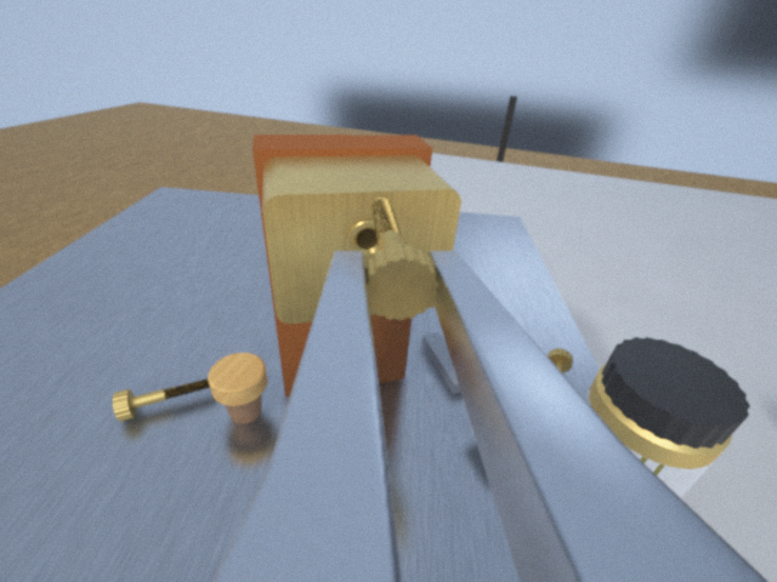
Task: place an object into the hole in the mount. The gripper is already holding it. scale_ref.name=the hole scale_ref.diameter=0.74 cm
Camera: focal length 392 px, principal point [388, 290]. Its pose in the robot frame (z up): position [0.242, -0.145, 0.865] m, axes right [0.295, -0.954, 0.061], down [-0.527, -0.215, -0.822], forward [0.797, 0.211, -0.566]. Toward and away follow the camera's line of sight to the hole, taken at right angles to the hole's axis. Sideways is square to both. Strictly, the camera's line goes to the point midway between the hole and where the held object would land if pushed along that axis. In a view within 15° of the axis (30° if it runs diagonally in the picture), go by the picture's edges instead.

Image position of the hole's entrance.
[368, 241]

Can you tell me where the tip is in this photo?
[381, 206]

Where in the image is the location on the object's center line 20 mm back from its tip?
[389, 238]

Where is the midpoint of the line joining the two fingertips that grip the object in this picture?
[394, 262]

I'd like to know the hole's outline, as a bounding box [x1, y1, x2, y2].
[356, 230, 379, 251]

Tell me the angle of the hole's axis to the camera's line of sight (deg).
30°

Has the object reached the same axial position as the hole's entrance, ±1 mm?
no

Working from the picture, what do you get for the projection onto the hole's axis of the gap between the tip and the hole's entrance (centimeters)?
0.92 cm

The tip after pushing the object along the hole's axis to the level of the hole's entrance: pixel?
[374, 194]

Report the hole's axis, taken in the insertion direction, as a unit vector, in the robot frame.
[0.85, 0.53, 0.00]

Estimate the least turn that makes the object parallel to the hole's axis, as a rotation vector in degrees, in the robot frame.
[0, -1, 9]

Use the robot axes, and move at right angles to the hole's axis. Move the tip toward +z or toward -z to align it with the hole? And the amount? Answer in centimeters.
-z, 1.54 cm

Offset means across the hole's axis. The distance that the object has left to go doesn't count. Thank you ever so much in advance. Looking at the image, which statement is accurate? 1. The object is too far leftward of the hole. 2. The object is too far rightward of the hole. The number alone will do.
2

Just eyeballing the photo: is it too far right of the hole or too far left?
It's too far right.

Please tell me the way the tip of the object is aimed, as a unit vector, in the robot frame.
[0.92, 0.39, -0.01]

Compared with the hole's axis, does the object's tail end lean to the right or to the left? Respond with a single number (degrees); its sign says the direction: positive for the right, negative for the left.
-7

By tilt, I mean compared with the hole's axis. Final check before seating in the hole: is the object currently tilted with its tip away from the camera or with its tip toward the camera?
It is tilted with its tip 5° away from the camera.

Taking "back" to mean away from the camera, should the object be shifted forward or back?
back
